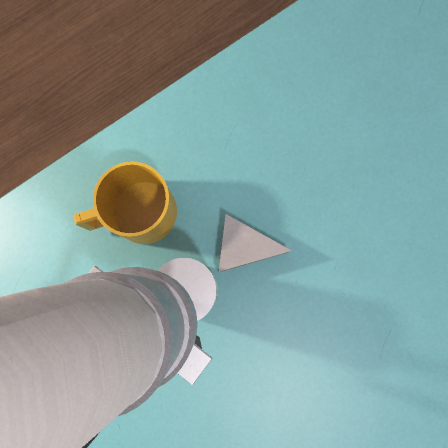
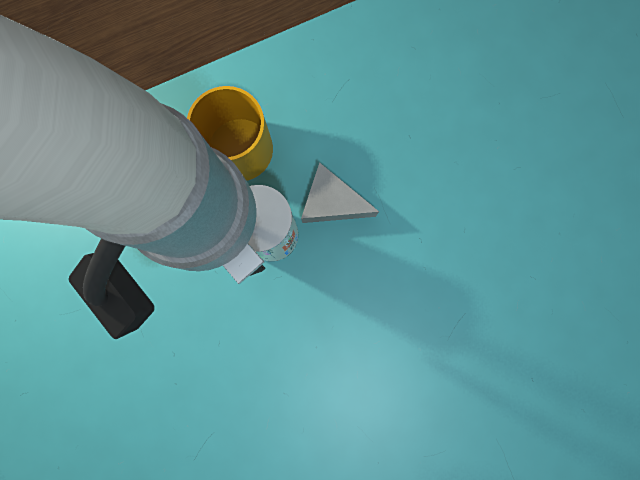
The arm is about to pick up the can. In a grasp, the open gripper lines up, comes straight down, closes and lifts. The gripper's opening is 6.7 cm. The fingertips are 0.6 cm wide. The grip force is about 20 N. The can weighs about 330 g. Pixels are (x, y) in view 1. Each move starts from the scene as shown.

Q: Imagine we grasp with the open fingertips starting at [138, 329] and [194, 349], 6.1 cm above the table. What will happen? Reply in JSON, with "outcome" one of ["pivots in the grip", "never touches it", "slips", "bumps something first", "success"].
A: {"outcome": "never touches it"}

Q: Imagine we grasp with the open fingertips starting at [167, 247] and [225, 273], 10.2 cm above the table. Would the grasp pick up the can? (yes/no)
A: no

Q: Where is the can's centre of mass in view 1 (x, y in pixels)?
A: [188, 290]
